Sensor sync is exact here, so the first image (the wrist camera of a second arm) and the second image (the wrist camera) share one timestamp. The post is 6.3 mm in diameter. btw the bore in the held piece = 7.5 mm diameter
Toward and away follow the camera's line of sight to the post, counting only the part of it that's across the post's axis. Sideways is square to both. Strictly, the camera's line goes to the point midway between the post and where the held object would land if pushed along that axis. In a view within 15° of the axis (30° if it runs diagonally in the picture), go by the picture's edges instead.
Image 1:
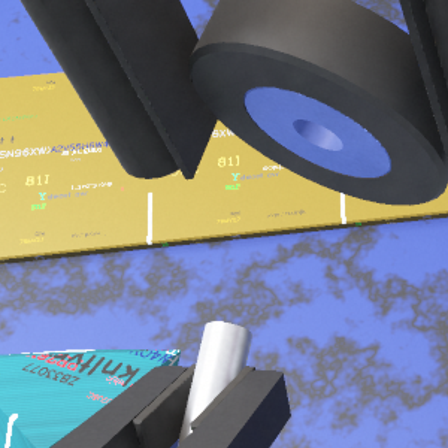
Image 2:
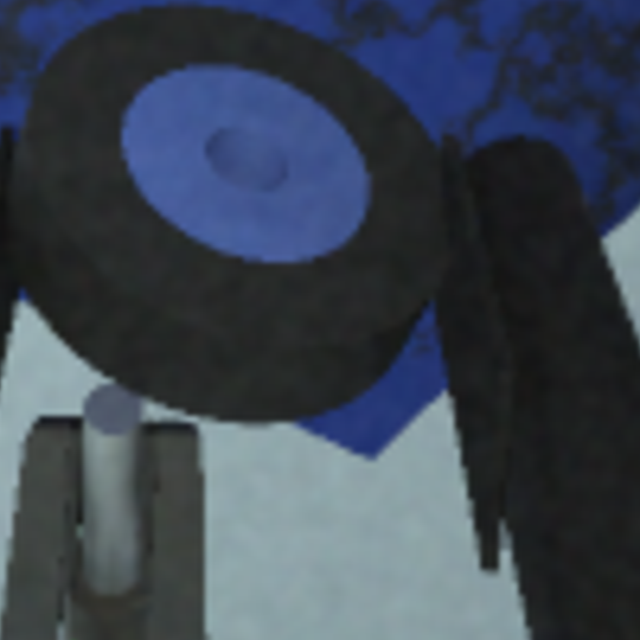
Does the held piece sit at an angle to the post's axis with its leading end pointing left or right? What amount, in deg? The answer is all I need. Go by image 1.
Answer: 12° left

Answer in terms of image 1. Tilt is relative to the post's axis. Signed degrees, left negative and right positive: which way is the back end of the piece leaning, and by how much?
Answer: +12°

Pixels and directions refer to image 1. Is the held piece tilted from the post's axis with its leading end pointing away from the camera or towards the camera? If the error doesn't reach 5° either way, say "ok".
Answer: Away

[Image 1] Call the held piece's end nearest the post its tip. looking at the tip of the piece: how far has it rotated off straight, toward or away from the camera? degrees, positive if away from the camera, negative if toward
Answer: +7°

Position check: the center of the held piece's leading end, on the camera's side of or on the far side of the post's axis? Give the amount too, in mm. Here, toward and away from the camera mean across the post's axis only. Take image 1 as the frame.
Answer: 7.0 mm to the camera's side

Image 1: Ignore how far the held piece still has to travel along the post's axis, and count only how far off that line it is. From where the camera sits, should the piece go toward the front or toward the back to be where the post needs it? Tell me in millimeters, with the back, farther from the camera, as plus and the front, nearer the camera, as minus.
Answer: +7.0 mm
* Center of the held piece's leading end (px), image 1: (318,135)
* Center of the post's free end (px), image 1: (229,331)
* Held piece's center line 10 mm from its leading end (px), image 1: (345,77)
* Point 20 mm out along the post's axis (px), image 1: (258,202)
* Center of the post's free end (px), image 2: (114,408)
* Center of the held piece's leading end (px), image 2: (210,241)
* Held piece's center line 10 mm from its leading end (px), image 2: (243,166)
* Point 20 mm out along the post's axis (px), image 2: (116,276)
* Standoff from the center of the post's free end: 29.2 mm
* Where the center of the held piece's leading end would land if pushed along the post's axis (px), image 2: (197,440)
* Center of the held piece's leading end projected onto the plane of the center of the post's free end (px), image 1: (278,323)
